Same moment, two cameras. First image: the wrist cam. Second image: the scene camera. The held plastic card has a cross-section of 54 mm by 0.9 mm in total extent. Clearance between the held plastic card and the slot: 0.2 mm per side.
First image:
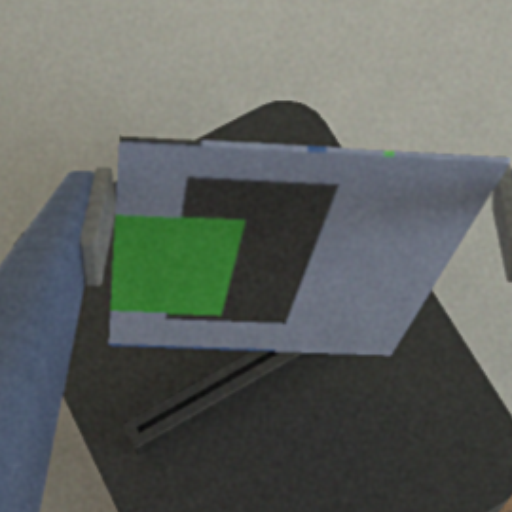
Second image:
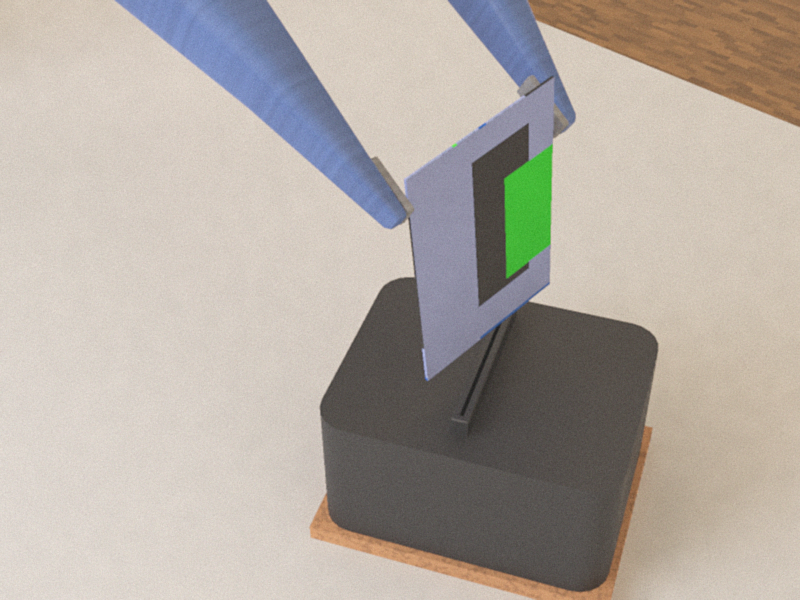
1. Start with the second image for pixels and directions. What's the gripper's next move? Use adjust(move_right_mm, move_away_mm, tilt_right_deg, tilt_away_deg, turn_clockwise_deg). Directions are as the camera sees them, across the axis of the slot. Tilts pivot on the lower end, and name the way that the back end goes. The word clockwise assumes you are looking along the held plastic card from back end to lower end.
adjust(-0.7, -1.2, 3, 9, -29)
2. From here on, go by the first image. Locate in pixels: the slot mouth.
[260, 360]
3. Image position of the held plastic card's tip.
[251, 348]
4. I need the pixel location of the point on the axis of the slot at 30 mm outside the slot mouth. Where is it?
[254, 318]
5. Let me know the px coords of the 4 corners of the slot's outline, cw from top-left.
[140, 424], [372, 292], [376, 298], [143, 430]
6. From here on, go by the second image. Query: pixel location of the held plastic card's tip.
[489, 330]
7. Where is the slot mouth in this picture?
[485, 356]
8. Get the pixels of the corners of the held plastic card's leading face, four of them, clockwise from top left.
[429, 377], [544, 285], [547, 286], [431, 378]
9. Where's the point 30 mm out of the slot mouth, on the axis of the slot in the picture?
[489, 285]
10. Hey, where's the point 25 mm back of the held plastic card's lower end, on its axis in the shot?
[487, 278]
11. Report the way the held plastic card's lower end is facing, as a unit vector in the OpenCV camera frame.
[0.08, 0.64, 0.76]
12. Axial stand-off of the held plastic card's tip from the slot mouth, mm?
10.0 mm
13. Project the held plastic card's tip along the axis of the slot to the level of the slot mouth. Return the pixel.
[488, 353]
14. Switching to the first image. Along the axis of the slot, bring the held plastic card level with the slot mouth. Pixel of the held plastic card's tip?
[254, 361]
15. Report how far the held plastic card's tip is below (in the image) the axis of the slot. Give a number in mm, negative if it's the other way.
0.3
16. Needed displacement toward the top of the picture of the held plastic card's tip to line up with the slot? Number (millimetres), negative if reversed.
0.3
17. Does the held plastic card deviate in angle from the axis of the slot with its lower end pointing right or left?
left
